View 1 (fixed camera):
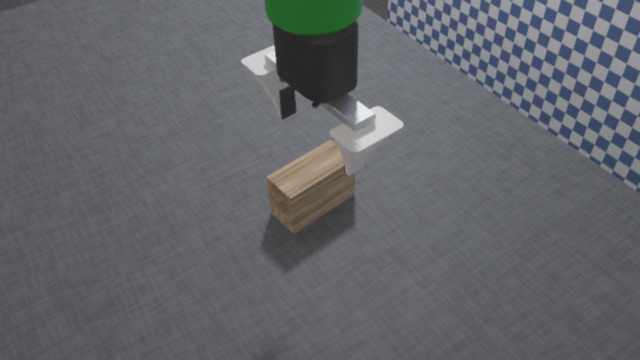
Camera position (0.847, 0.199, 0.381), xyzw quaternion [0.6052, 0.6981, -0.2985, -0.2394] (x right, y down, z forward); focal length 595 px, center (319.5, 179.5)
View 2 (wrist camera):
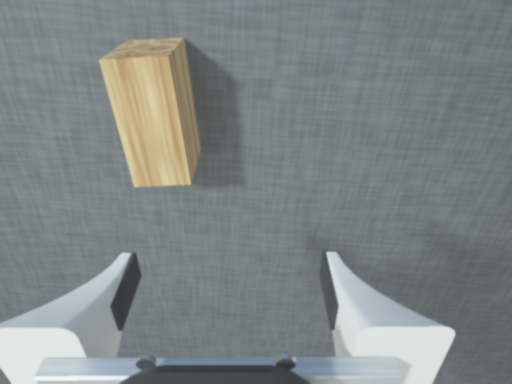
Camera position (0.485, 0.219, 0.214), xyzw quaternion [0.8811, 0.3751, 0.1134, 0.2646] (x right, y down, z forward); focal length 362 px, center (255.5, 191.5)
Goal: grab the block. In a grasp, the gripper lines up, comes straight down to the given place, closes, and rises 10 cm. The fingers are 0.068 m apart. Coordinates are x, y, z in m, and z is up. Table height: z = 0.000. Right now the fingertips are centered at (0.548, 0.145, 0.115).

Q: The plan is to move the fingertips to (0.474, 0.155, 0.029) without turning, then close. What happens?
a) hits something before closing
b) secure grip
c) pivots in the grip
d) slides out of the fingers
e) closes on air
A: b
